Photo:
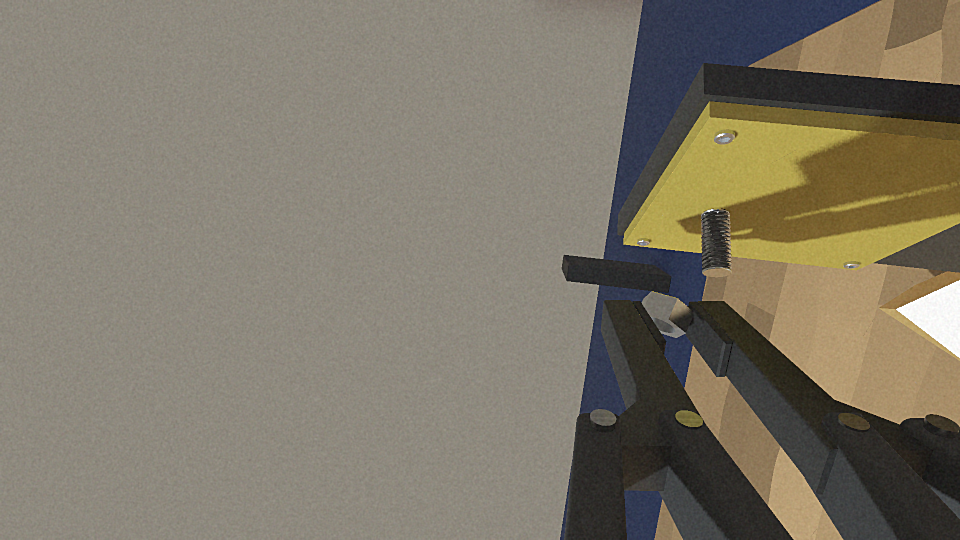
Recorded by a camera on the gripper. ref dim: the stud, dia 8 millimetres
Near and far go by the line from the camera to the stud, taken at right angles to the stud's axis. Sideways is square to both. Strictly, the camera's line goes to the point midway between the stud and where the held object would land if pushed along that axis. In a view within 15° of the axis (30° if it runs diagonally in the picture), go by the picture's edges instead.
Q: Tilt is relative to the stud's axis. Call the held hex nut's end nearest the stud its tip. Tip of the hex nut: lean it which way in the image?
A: Left
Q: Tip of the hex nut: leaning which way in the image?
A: Right
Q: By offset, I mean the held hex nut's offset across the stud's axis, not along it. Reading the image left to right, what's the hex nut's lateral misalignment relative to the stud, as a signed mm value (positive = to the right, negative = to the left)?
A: -12.7 mm
